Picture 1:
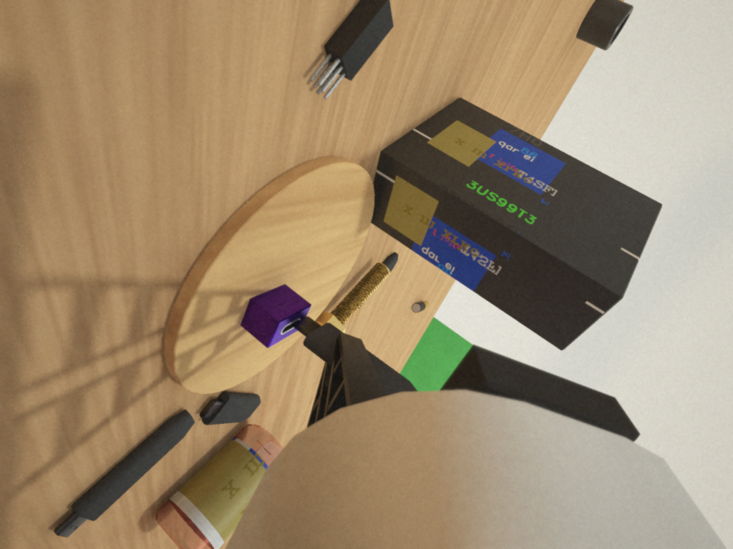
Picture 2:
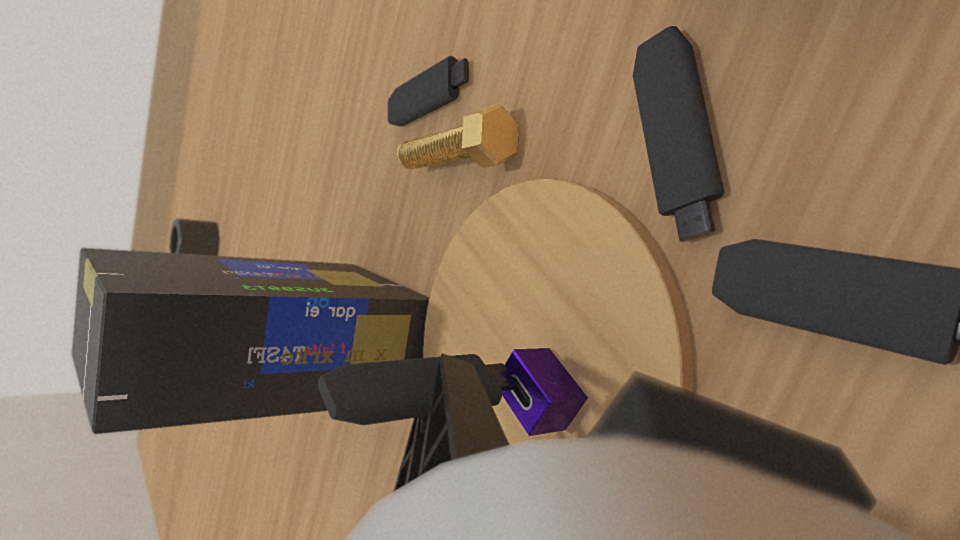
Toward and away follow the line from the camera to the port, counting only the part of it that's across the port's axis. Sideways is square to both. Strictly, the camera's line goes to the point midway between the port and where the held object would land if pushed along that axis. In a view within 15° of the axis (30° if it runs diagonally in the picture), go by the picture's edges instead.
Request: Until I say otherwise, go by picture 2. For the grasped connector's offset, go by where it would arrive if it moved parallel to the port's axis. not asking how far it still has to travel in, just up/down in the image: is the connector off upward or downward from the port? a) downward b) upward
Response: b

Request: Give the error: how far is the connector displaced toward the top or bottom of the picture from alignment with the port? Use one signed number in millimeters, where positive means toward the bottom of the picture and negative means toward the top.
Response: -4.0 mm

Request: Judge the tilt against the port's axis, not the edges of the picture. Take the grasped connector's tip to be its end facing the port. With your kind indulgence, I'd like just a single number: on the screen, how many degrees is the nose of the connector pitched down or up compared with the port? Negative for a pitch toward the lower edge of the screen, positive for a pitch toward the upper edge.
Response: +2°

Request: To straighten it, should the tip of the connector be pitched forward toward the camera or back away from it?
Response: The tip should be pitched back away from the camera.

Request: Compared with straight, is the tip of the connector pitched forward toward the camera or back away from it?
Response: The tip is pitched forward toward the camera.

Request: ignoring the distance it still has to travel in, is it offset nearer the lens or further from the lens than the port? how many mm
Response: further from the lens, 3.4 mm

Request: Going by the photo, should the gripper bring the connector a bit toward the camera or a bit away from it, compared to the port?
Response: A bit toward the camera, 3.4 mm.

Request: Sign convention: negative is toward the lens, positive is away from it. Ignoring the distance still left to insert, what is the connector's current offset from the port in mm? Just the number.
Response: 3.4
